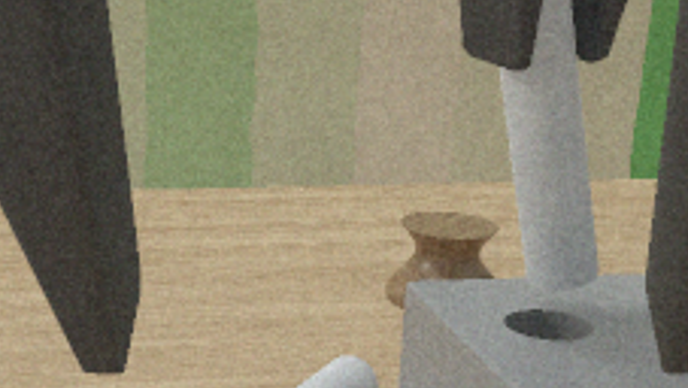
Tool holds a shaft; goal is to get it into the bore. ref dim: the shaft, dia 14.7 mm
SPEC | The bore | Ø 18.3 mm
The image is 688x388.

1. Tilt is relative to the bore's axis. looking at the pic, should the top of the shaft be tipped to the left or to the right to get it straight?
right
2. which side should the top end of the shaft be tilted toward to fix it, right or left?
right
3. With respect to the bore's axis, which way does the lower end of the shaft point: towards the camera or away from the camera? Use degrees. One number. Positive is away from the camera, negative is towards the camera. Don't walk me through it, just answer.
13.2
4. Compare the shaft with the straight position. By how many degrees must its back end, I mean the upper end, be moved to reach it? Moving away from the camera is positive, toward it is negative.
+13.2°
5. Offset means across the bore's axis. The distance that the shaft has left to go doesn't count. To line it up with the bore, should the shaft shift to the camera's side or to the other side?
the camera's side
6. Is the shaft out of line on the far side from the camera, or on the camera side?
On the far side from the camera, 8.1 mm.
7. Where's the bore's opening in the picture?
(549, 324)
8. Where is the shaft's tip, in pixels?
(562, 272)
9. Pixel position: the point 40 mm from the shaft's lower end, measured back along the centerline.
(541, 91)
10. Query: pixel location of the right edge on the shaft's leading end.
(598, 270)
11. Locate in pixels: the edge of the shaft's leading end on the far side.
(562, 255)
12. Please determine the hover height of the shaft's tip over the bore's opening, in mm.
8.7 mm
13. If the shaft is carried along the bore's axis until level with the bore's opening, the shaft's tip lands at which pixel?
(558, 313)
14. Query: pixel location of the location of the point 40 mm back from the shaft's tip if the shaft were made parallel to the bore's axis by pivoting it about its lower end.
(583, 78)
